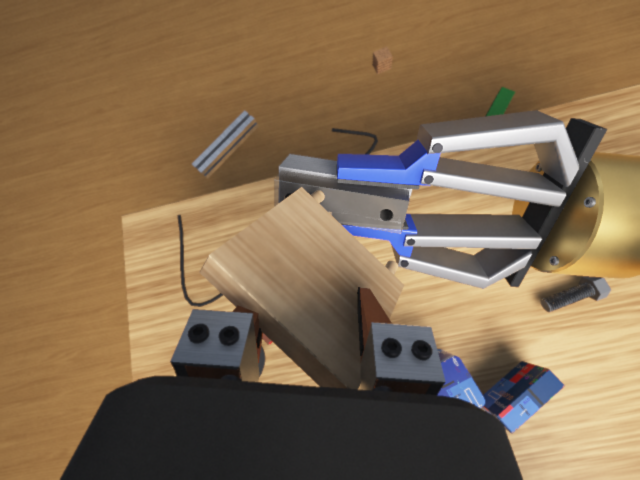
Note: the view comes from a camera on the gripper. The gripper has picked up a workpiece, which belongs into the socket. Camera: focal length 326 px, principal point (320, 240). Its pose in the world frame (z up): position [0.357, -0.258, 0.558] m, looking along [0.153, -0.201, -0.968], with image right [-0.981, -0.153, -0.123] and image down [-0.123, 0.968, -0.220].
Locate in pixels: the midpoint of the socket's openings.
(337, 207)
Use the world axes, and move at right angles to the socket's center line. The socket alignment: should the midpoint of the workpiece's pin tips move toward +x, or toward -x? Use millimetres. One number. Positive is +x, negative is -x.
10.7
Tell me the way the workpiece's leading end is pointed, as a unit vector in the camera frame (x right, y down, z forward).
[0.46, -0.49, 0.75]
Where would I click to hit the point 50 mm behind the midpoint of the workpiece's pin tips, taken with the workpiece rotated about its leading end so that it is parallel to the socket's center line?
(341, 302)
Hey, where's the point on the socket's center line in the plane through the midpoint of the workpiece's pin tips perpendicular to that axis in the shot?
(334, 216)
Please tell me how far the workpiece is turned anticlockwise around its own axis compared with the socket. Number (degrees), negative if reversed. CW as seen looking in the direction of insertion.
-31
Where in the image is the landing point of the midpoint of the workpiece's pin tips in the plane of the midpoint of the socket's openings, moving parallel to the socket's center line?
(358, 219)
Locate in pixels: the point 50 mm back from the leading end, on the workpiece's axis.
(304, 293)
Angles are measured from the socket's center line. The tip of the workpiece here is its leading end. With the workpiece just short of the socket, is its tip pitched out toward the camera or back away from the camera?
Out toward the camera
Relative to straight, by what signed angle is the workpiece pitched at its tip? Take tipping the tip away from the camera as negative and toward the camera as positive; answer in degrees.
+3°
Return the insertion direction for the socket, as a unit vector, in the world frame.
[0.00, -0.71, -0.70]
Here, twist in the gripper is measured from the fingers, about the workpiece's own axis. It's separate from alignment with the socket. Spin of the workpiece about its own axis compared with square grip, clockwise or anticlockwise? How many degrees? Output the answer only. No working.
Clockwise, 31 degrees
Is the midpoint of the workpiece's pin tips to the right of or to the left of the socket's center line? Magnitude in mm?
Right, 11.5 mm
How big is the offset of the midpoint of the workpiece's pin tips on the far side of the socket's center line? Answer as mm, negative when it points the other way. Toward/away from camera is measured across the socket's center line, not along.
3.9
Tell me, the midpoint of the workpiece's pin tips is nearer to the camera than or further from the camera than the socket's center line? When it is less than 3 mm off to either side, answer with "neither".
Further
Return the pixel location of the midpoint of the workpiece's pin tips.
(356, 230)
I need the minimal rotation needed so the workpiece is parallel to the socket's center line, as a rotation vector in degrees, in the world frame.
[0, -11, 11]
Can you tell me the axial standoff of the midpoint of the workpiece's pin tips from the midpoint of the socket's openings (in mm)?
10.2 mm
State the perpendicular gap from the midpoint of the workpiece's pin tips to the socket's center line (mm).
12.2 mm
